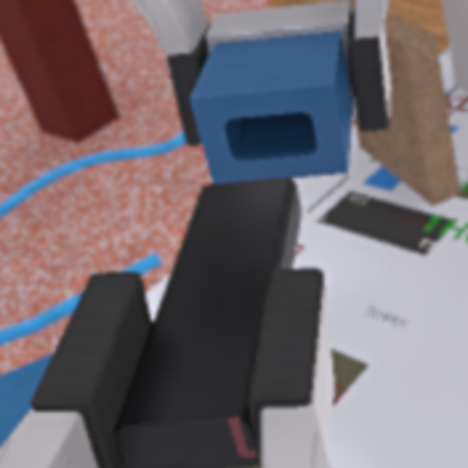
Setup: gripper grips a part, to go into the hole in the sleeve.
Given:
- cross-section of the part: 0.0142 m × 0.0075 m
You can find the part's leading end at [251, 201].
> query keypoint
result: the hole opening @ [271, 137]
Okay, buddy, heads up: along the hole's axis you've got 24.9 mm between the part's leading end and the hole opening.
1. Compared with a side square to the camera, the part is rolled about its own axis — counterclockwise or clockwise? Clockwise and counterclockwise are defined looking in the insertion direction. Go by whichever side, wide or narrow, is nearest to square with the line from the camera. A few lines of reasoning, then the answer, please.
Across its leading end, its midline runs from [204, 205] to [299, 196]
Square to the camera, that would run from [203, 189] to [299, 212]
So it's rolled about 23° counterclockwise
So: counterclockwise
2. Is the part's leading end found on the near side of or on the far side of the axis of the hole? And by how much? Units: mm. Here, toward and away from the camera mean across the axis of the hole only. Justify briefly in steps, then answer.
Leading end at [251, 201], hole at [271, 137]
Gap along the axis ≈ 24.9 mm
Pushed straight in, it lands at [272, 117]
Its miss has a component of 19.7 px to the near side
Scale that way ≈ 4.94 px/mm
Offset = 19.7 / 4.94 = 4.0 mm
So: 4.0 mm to the near side
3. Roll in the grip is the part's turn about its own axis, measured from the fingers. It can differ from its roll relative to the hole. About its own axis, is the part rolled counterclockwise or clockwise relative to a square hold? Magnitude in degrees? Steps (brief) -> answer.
Across its leading end, its midline runs from [204, 205] to [299, 196]
Square in the fingers, that would run from [203, 201] to [300, 200]
So it's rolled about 5° counterclockwise
So: 5° counterclockwise
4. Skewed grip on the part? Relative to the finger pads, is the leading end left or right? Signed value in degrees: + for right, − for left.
0
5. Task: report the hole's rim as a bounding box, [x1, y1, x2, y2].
[222, 110, 319, 162]
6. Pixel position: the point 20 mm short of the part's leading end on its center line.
[227, 294]
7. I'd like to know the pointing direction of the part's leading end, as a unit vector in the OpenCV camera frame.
[0.00, -0.51, 0.86]
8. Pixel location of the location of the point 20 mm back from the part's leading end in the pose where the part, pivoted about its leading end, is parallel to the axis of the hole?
[228, 294]
